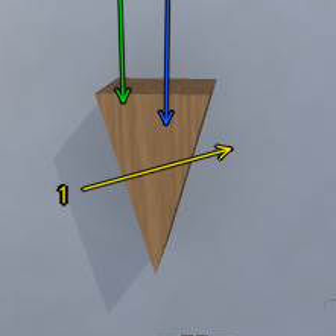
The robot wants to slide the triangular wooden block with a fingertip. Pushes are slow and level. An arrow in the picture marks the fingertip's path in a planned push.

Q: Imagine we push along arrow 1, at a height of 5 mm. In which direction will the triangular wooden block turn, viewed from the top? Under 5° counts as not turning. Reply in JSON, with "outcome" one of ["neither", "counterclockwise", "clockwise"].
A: {"outcome": "counterclockwise"}
